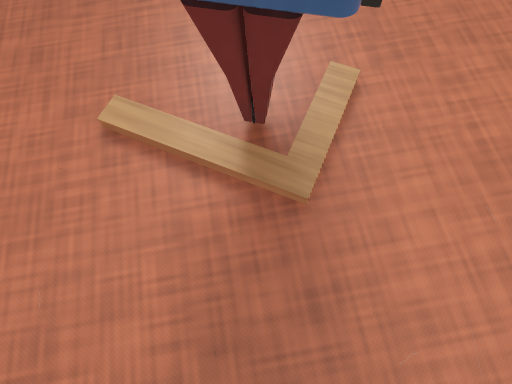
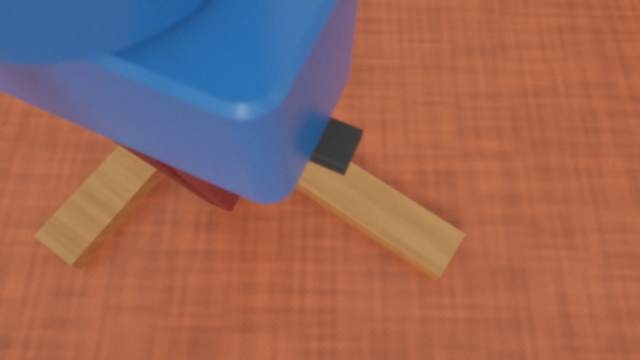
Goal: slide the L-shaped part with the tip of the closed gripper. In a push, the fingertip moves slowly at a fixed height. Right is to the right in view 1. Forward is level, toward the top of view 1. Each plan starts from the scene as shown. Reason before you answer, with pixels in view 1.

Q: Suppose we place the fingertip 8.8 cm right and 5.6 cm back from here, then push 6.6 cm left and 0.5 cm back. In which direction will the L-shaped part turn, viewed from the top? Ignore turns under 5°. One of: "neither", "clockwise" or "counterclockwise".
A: Center of mass: [248, 134]
Path: [388, 183] to [287, 191]
Looking along the push, its line passes 4.7 cm left of the center of mass.
Pushing on the left turns it clockwise.
Answer: clockwise

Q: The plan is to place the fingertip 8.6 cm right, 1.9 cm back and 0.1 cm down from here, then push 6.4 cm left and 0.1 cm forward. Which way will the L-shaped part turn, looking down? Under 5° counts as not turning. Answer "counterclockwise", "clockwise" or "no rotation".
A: Center of mass: [248, 134]
Path: [376, 136] to [286, 136]
Looking along the push, its line passes 0.2 cm left of the center of mass.
That leaves almost no lever to turn it.
Answer: no rotation
